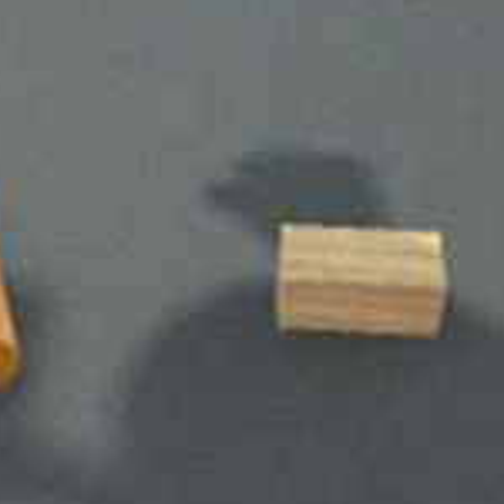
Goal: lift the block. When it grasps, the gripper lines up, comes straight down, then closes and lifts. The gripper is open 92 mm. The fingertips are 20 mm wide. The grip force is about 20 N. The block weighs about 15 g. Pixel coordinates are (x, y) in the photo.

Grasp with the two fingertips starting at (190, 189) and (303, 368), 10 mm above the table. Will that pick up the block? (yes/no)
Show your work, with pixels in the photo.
Way in: clear.
The fingers overlap it by 9 mm from their tips.
They meet a corner or a slope.
That's too steep for friction to hold.
Answer: no
